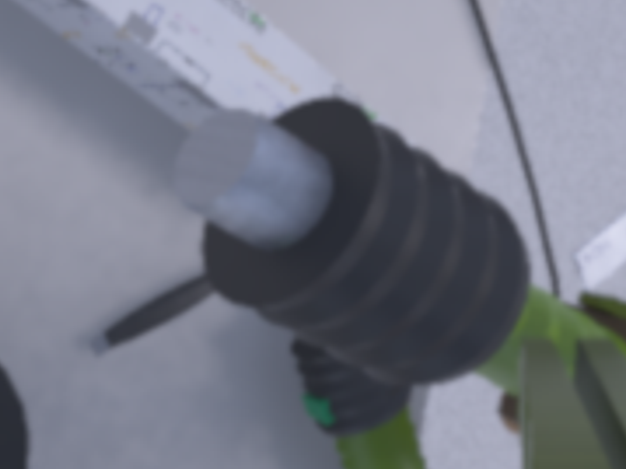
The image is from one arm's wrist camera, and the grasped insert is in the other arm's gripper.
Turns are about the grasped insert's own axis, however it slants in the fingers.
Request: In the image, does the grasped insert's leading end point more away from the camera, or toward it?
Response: toward
